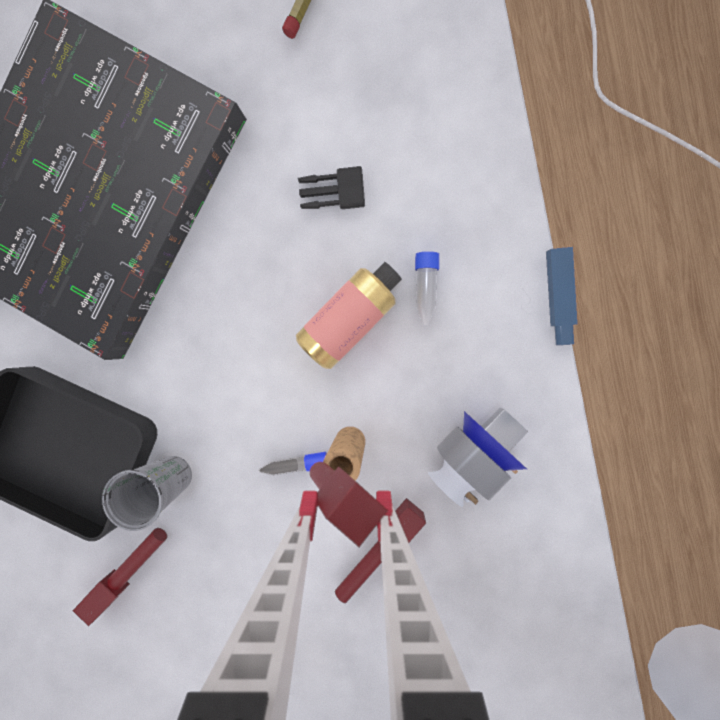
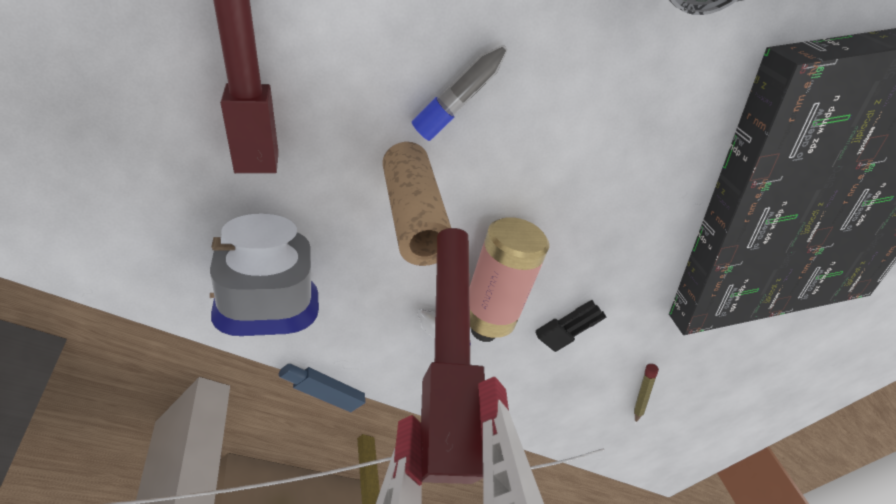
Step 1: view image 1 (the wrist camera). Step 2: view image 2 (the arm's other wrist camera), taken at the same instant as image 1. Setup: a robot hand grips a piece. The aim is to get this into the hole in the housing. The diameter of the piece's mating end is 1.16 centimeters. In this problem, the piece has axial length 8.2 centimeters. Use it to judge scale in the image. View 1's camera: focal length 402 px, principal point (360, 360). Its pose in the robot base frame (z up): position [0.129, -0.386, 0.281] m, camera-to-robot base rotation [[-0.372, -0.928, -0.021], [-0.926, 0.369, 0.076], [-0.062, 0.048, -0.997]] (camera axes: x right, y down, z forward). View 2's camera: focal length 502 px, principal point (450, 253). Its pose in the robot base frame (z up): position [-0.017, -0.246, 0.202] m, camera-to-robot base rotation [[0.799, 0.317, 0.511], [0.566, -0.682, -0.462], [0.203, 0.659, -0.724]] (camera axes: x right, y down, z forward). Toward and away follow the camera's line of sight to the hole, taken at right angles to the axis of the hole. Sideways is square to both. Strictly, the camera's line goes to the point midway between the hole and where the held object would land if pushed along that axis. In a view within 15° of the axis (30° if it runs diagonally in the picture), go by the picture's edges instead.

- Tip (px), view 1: (319, 472)
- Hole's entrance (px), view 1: (341, 467)
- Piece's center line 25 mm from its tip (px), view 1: (328, 481)
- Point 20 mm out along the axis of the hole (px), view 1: (336, 480)
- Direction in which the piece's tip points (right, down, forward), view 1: [-0.26, 0.08, 0.96]
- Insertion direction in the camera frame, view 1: [0.06, -0.05, 1.00]
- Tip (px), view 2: (452, 236)
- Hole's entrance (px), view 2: (427, 244)
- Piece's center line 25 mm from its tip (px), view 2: (452, 298)
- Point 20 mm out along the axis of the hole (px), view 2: (436, 281)
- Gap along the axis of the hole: 0.51 cm
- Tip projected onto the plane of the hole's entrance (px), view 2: (450, 227)
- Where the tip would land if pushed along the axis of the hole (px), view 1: (321, 469)

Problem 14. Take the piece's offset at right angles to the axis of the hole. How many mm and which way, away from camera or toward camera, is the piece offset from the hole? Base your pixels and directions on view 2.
5.0 mm toward the camera.

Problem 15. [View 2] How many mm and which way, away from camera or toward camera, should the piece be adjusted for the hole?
5.0 mm away from the camera.

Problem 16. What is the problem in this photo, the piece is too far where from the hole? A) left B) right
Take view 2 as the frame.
B

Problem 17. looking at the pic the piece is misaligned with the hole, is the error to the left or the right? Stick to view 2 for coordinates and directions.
to the right

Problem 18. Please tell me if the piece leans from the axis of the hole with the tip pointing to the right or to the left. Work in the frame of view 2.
Right

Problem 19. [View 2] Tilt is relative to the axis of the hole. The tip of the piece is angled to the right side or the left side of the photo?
It is angled to the right side.

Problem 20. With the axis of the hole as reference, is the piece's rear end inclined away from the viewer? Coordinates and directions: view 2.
Yes

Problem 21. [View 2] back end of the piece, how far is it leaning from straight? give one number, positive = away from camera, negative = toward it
+14.2°

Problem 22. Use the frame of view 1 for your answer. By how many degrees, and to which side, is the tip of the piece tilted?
14.3° to the left

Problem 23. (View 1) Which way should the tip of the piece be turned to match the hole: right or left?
Right
